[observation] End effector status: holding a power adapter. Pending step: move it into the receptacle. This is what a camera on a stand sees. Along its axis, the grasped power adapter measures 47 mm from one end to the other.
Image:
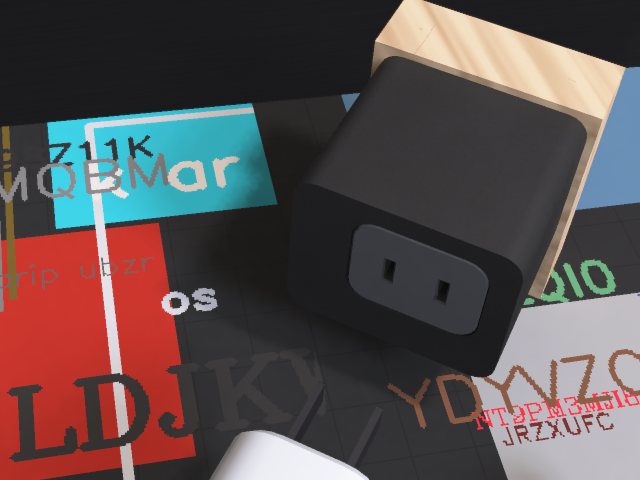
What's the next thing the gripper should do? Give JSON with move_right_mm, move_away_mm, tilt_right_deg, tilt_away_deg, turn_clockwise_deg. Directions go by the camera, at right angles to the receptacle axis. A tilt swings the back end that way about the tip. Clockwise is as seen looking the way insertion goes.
{"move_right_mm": 0.1, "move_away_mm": -0.3, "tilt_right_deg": 0, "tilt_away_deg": 0, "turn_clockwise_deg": 0}

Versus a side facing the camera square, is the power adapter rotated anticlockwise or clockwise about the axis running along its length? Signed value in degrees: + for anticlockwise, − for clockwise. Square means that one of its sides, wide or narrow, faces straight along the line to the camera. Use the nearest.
10

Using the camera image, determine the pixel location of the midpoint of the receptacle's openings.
x=414, y=281

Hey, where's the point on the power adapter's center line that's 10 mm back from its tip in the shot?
x=329, y=441

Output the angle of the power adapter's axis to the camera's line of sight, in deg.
58

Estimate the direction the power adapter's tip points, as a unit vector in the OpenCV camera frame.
[0.42, -0.67, 0.62]

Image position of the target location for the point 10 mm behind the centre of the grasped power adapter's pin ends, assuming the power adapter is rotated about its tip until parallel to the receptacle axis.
x=329, y=441

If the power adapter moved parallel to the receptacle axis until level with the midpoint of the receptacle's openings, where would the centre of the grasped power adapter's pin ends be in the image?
x=414, y=282
